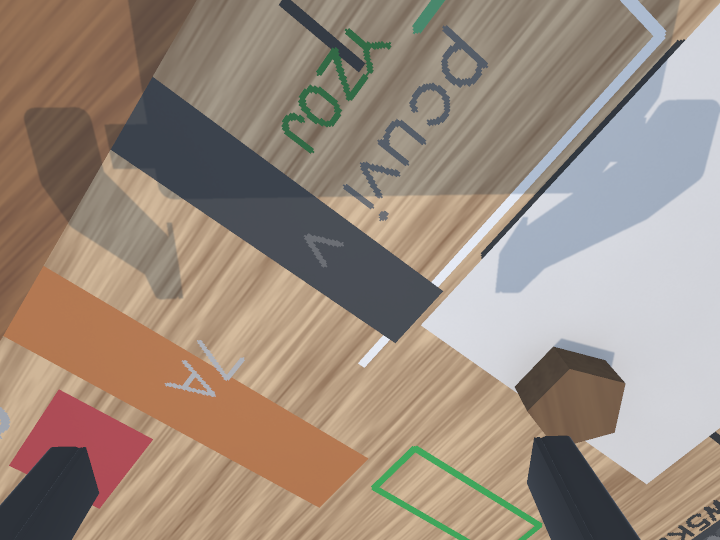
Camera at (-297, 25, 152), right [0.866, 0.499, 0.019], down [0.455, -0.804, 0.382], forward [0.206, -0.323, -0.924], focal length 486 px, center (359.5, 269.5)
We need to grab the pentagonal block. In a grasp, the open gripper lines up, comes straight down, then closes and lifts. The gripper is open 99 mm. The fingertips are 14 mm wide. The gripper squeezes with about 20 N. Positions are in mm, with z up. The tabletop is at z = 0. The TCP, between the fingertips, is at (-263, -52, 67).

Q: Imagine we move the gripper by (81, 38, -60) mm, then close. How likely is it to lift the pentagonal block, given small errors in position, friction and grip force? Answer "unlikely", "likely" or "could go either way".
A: unlikely

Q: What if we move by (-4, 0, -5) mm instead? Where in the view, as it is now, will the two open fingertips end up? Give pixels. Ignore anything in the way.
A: (87, 445) and (507, 436)

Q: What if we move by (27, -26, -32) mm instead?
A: (199, 478) and (512, 471)

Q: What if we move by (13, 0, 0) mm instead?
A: (149, 491) and (574, 481)

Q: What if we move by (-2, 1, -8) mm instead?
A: (103, 438) and (516, 429)

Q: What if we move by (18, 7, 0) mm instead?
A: (183, 477) and (612, 468)
